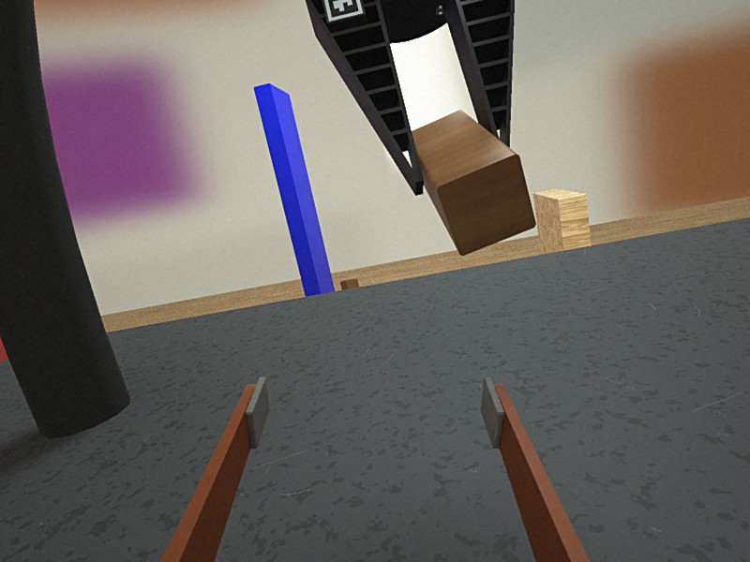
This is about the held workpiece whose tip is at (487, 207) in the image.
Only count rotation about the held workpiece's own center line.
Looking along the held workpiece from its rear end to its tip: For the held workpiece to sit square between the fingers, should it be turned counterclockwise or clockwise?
counterclockwise
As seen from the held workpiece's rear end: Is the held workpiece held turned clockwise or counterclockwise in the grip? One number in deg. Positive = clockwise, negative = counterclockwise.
11
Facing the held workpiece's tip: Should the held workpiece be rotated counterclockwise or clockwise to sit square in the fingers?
clockwise
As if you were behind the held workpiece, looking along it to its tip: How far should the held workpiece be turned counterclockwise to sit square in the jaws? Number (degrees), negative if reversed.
11
